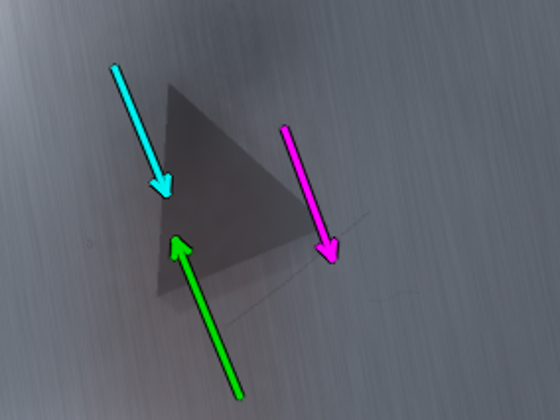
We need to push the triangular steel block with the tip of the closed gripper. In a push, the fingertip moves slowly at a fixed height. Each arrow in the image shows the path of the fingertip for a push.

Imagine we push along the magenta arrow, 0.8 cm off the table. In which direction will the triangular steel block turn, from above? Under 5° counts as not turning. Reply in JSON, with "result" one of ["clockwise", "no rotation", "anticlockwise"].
{"result": "clockwise"}
